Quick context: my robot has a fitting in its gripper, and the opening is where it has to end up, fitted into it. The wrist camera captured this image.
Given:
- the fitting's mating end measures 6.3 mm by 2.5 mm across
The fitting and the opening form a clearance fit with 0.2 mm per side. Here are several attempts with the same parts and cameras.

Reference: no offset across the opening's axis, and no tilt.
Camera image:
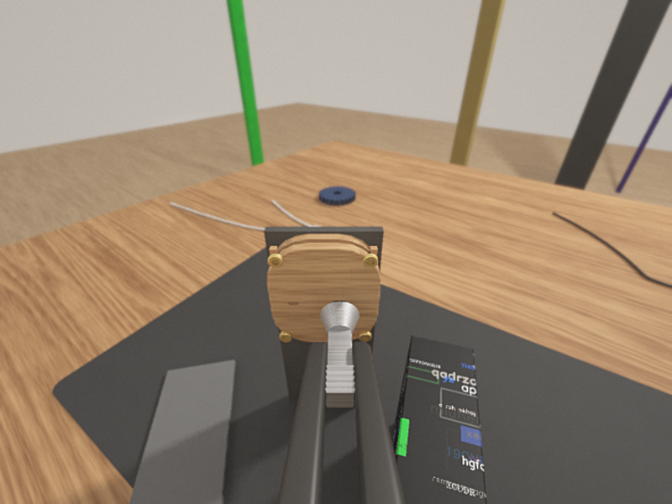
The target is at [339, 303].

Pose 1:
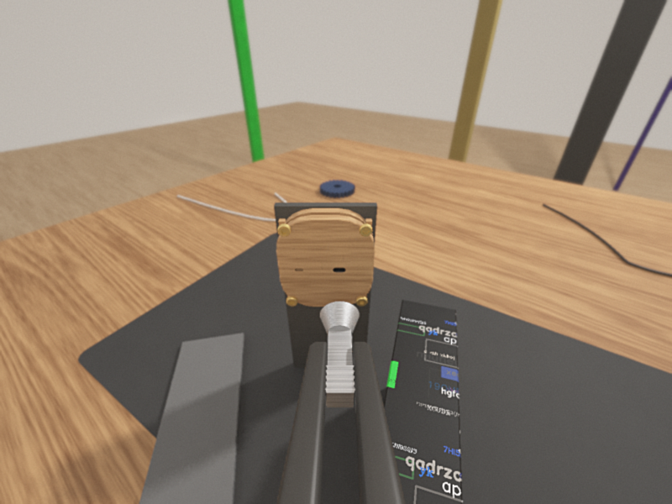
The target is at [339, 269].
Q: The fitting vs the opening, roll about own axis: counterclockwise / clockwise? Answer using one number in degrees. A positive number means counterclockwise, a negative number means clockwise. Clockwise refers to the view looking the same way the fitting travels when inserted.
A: 0

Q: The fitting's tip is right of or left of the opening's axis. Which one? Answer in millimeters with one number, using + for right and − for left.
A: 0.0

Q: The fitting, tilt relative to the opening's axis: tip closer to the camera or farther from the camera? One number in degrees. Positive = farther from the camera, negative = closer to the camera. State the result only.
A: 0
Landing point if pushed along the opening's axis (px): [339, 270]

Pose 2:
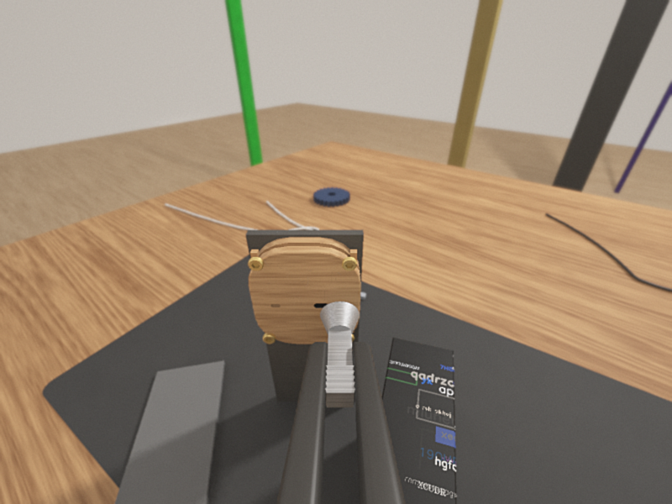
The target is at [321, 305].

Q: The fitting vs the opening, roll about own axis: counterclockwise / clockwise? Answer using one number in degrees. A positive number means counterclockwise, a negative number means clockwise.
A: 0

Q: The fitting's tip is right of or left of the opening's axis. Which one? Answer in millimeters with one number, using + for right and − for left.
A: 8.6

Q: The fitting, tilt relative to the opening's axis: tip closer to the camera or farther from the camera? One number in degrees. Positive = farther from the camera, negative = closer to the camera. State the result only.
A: 0
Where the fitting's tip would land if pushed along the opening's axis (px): [339, 302]
